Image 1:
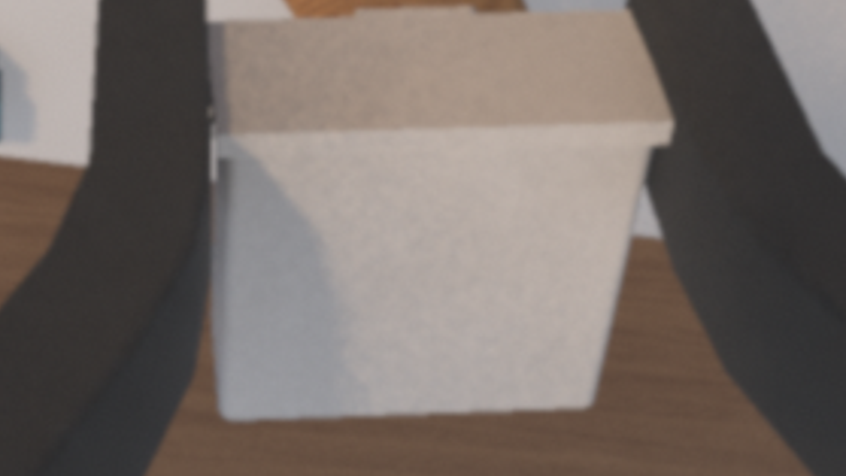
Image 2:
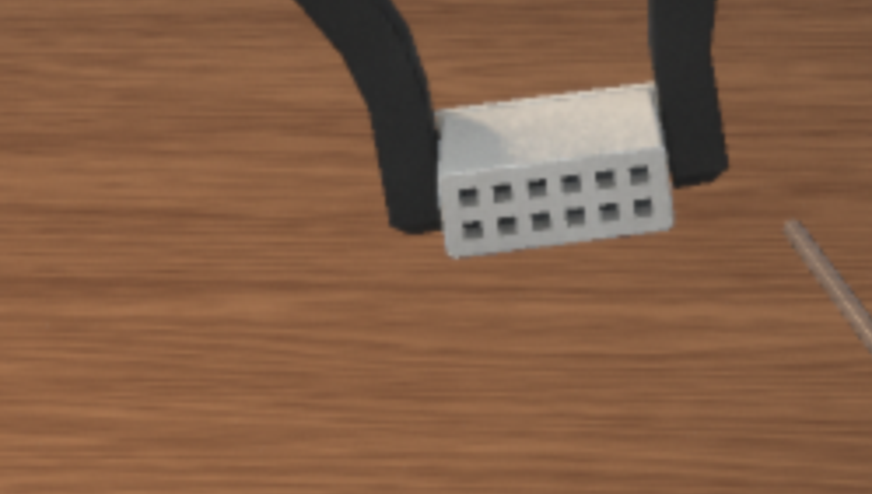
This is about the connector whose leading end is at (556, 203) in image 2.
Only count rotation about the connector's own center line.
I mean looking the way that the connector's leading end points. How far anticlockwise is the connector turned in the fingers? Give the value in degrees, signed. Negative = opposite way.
2
